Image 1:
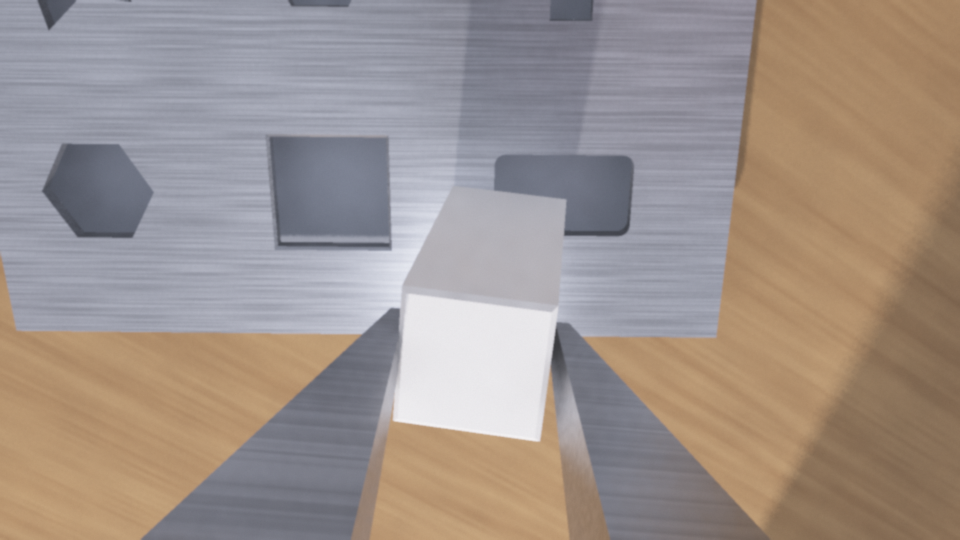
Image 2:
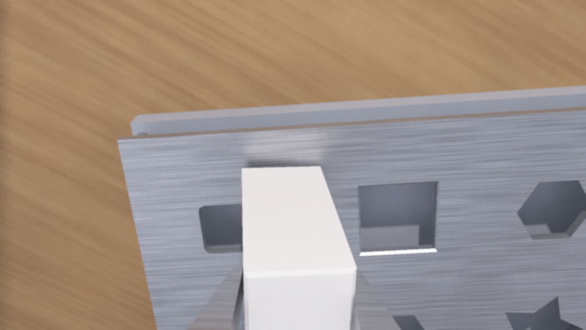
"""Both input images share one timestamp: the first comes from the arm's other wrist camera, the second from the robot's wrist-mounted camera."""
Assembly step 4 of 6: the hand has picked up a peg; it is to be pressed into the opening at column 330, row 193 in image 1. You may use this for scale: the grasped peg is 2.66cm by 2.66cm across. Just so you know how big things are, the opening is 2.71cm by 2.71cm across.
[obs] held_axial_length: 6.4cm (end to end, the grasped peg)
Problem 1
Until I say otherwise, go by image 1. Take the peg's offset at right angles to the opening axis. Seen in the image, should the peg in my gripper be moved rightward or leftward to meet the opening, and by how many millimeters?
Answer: Leftward, 43 mm
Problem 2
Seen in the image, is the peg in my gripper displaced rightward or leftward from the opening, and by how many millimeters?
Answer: Rightward, 43 mm
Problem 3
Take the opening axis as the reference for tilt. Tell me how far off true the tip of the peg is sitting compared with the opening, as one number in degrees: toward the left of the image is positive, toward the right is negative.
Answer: -6°
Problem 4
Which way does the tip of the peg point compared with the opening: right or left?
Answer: Right
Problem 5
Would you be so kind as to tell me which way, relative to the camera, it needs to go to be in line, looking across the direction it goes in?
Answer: Toward the camera
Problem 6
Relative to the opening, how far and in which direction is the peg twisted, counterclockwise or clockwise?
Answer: It's twisted 5° clockwise.
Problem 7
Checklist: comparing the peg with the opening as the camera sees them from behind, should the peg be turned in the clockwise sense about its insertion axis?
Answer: No
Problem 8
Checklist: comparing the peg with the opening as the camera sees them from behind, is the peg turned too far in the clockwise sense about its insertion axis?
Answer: Yes
